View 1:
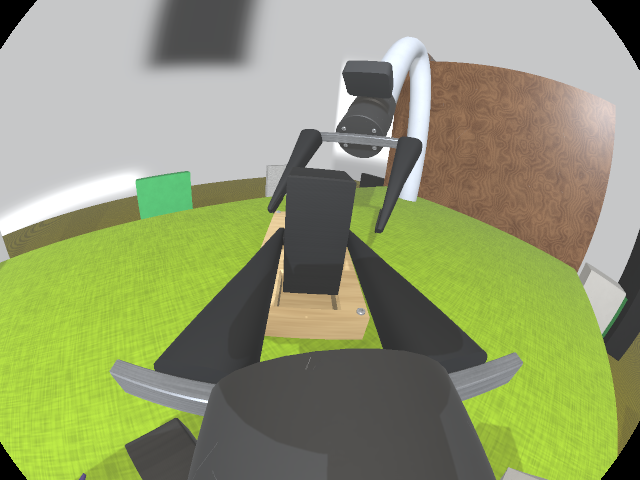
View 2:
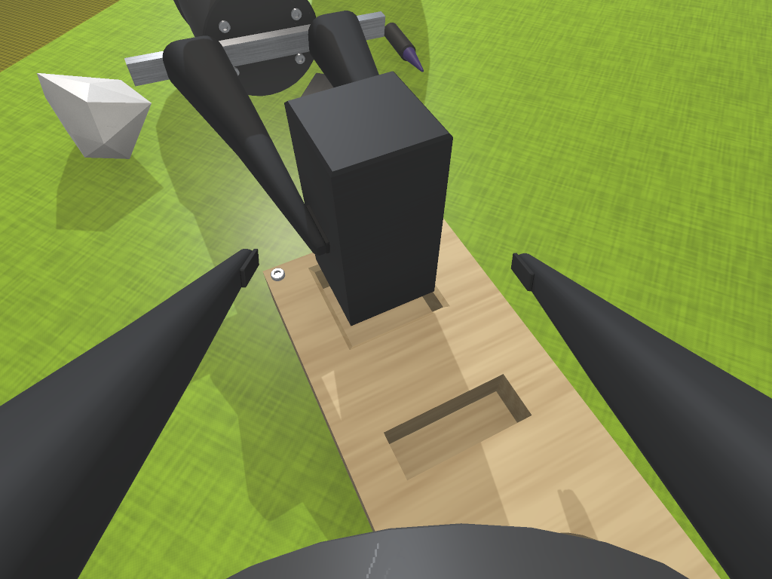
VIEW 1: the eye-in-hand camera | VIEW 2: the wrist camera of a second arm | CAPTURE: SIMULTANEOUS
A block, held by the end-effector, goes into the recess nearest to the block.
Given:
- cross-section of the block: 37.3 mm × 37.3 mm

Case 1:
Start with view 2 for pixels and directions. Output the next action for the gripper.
It's lined up and straight, so slide it straight in.

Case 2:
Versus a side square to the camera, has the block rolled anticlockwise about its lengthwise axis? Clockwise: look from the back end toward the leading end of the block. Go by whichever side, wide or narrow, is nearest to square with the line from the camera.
yes
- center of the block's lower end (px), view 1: (310, 279)
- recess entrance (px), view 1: (307, 288)
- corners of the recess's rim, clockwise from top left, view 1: (282, 270), (332, 274), (338, 307), (276, 304)
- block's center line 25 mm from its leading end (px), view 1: (313, 249)
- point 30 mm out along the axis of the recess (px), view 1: (310, 253)
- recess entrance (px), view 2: (377, 286)
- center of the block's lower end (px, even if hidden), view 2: (373, 276)
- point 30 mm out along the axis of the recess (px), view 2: (374, 241)
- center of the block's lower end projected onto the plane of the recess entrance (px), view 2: (374, 288)
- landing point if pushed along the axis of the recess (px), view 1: (309, 288)

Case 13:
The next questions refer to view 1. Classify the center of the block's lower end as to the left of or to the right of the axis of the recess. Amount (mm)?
1 mm right

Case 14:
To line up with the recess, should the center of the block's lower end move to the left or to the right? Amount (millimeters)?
1 mm left
